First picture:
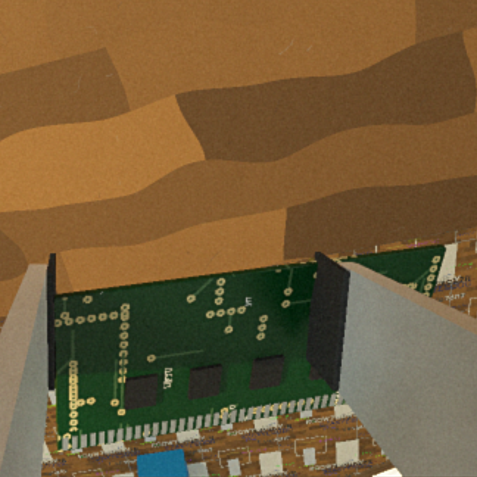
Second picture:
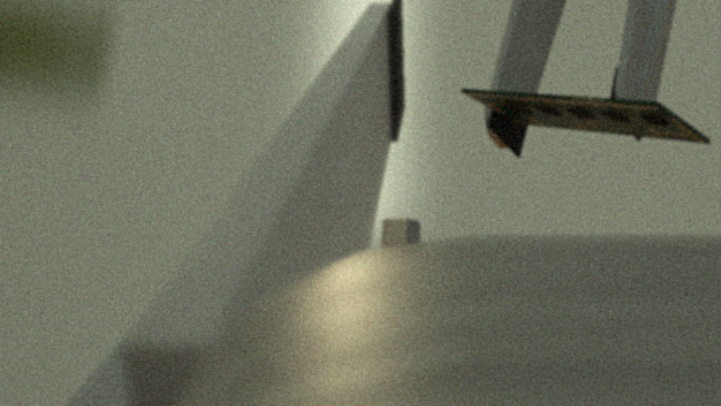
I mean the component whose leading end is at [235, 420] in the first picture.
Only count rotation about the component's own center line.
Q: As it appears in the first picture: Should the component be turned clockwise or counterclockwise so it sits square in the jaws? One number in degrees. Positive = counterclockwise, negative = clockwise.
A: -13
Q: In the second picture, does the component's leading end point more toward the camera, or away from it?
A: Toward
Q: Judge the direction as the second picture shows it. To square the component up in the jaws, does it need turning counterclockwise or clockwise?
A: Counterclockwise
